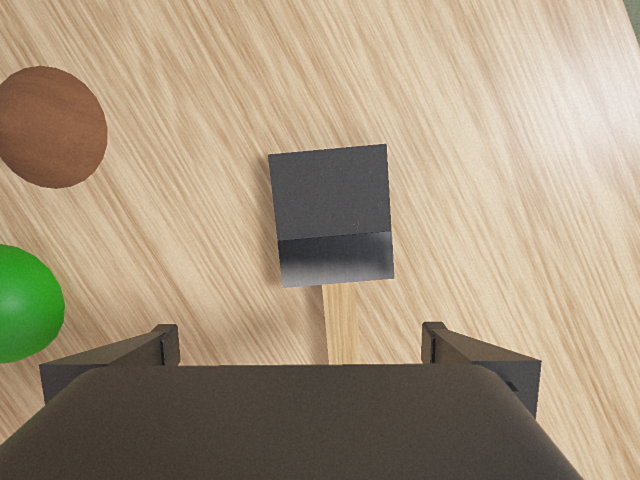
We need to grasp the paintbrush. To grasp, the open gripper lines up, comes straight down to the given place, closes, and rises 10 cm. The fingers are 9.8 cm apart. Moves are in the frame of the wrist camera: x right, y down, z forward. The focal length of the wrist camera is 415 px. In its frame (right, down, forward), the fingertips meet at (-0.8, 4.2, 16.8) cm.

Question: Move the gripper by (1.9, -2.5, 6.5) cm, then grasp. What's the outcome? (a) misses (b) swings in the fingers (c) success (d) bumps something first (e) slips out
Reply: c

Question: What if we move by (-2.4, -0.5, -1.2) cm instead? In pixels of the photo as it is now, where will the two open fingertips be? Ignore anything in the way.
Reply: (104, 337) and (364, 335)

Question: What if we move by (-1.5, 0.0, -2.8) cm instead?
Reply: (106, 364) and (396, 361)

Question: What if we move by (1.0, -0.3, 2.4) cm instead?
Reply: (218, 324) and (430, 323)
